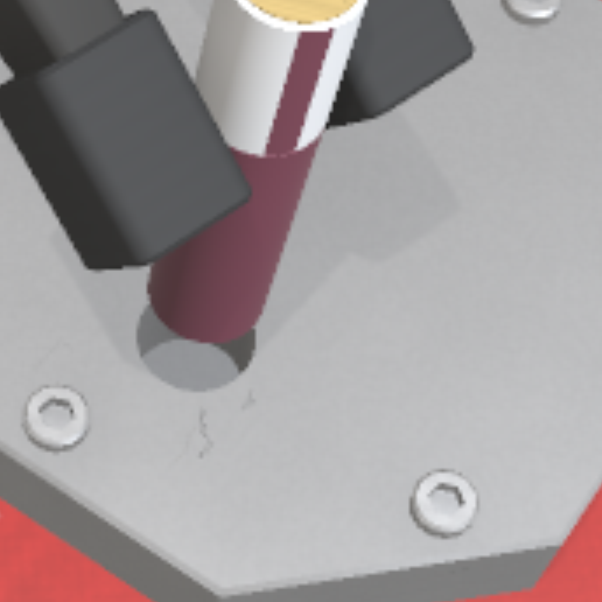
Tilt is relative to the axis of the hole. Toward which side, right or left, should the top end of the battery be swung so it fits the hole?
left
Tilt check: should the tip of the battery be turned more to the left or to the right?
right
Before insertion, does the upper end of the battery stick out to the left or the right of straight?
right
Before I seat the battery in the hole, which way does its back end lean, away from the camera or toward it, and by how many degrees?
Away from the camera, by 4 degrees.
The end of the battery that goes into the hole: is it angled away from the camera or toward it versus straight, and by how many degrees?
Toward the camera, 4°
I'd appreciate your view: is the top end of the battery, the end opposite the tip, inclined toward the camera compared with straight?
No
